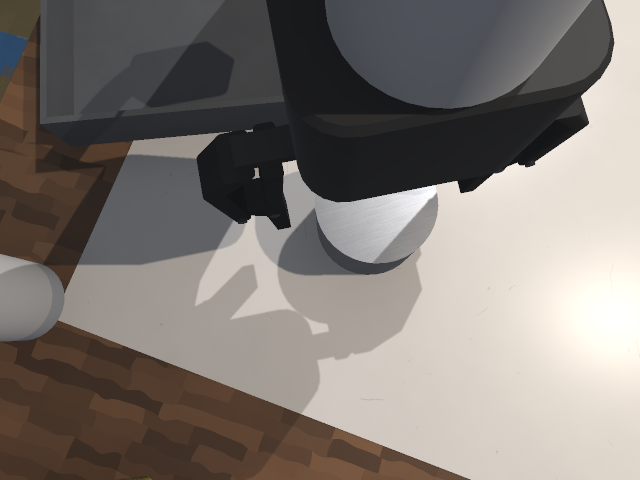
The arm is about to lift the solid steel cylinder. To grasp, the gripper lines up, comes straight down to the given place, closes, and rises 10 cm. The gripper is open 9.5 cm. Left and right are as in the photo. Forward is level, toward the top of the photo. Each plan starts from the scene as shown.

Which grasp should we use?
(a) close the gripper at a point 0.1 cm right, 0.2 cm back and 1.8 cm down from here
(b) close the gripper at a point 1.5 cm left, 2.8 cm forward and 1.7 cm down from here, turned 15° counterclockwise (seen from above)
(a)

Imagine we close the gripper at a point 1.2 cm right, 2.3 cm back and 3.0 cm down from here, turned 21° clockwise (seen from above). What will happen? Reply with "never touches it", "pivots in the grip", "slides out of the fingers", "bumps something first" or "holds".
slides out of the fingers

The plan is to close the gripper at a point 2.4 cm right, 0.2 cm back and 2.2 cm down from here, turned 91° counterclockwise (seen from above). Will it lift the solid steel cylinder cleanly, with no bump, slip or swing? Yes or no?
No
